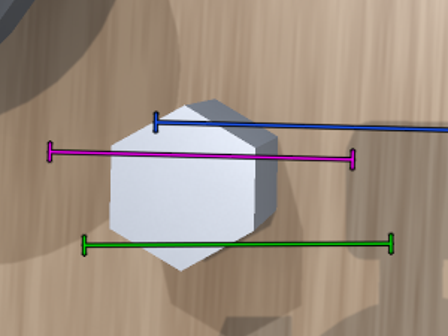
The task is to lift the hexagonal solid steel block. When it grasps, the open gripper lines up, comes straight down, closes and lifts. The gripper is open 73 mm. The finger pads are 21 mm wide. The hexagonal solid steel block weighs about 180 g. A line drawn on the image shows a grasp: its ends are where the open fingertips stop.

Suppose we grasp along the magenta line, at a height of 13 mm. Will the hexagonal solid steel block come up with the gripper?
Yes
